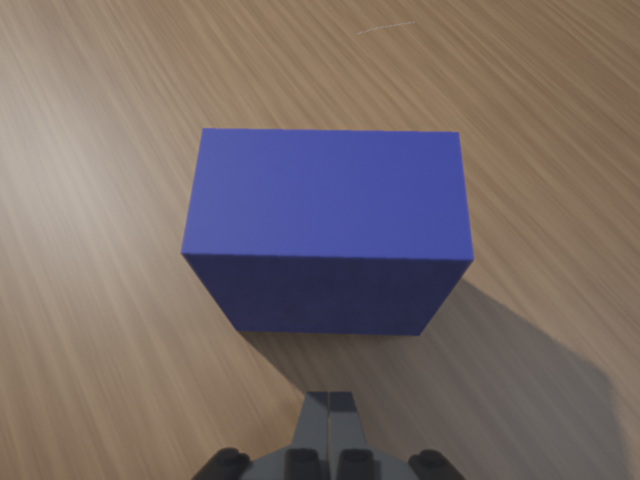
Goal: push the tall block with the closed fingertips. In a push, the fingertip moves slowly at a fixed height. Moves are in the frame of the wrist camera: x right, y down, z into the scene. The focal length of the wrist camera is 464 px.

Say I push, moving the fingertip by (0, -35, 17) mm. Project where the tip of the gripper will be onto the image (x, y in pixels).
(328, 297)

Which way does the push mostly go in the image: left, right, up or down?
up

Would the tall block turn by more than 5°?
No
